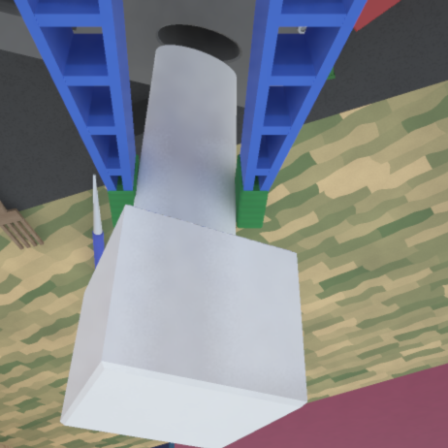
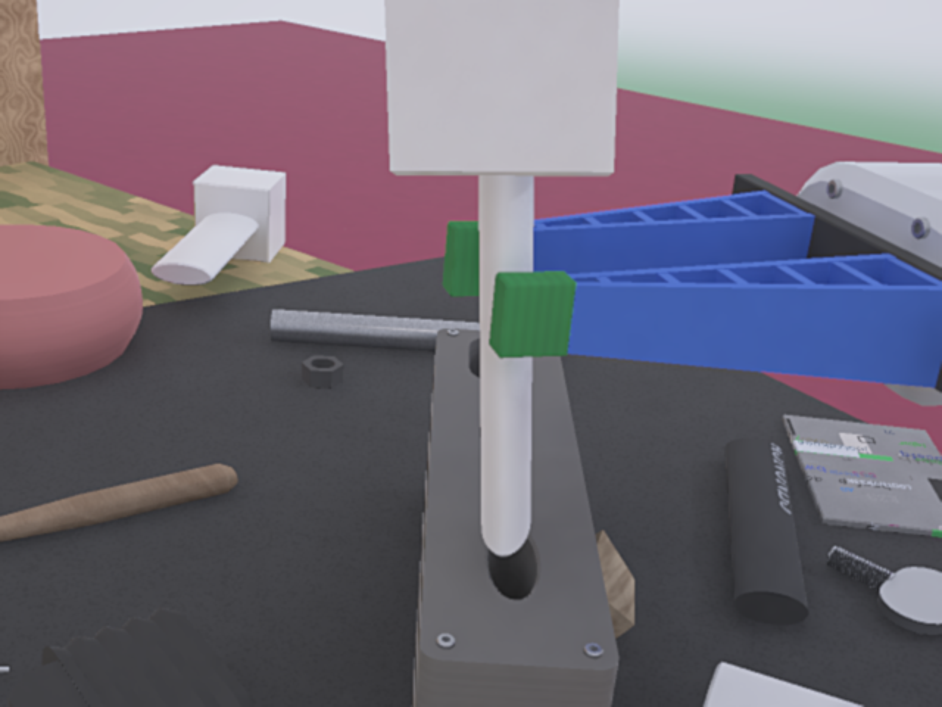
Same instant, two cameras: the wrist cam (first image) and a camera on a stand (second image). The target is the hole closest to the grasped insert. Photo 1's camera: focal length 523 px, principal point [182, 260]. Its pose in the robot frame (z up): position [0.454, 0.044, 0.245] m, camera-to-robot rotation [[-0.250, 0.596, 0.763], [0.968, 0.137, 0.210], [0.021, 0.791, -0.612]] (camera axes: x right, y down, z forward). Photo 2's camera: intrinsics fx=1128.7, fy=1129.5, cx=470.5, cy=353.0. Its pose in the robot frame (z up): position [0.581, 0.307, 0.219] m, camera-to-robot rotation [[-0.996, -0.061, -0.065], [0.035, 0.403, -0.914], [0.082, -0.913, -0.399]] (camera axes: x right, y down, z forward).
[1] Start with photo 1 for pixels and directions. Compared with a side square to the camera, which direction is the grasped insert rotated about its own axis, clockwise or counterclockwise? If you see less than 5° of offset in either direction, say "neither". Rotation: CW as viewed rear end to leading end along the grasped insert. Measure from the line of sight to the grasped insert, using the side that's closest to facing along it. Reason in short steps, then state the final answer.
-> Across its leading end, its midline runs from [159, 49] to [232, 77]
Square to the camera, that would run from [157, 61] to [236, 66]
So it's rolled about 19° clockwise
Answer: clockwise
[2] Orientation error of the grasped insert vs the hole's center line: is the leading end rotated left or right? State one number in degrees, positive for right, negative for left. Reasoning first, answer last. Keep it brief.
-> Leading end at [196, 63]
50 mm back along its center line: [189, 166]
If it were straight, that would be at [203, 158]
The difference has a component of 14.4 px left
At about 3.33 px/mm, that's 14.4 / 3.33 = 4.3 mm
Its rear end leans asin(4.3 / 50) = 5° that way, so its leading end points right
Answer: 5
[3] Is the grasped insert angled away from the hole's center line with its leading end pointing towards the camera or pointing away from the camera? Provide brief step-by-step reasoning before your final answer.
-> Leading end at [196, 63]
50 mm back along its center line: [189, 166]
If it were straight, that would be at [203, 158]
The difference has a component of 8.2 px away from the camera
At about 2.52 px/mm, that's 8.2 / 2.52 = 3.3 mm
Its rear end leans asin(3.3 / 50) = 4° that way, so its leading end points towards the camera
Answer: towards
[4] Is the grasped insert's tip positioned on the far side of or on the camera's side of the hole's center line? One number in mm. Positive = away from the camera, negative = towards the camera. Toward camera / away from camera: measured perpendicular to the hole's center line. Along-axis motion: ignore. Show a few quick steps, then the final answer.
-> Photo 1: leading end at [196, 63], hole at [199, 44]
Photo 2: leading end at [506, 524], hole at [512, 559]
Let g be the gap along the axis, d the offset away from photo 1's camera, and s the offset to the right in photo 1
s ≈ -1.5 mm
In photo 1 it looks 6.3 mm out along the axis: 0.5 g + 0.87 d + 0.01 s = 6.3
In photo 2 it looks 7.8 mm out along the axis: 0.83 g - 0.25 d - 0.49 s = 7.8
Solving: g = 9.1 mm, d = 2.0 mm
Answer: 2.0
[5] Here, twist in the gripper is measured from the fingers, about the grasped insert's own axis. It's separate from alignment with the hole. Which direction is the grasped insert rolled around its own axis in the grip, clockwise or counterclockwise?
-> clockwise
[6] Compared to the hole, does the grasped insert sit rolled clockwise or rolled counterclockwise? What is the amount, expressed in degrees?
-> 5° clockwise
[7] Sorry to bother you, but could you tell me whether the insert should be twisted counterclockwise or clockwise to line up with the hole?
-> Counterclockwise
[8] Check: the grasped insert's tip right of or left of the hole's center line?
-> left
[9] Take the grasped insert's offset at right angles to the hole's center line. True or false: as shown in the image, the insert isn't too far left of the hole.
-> False
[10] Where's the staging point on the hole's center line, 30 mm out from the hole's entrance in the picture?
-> [203, 93]
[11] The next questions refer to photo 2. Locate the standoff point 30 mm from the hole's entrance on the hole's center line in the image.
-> [525, 449]
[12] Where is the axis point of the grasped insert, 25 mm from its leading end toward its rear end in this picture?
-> [506, 428]
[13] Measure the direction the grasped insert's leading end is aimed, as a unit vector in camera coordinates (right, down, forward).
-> [0.01, 0.94, 0.35]
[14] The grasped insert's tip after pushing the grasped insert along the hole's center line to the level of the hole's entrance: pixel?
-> [502, 557]
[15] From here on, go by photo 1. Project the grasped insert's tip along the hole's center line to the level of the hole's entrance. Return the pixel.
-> [196, 49]
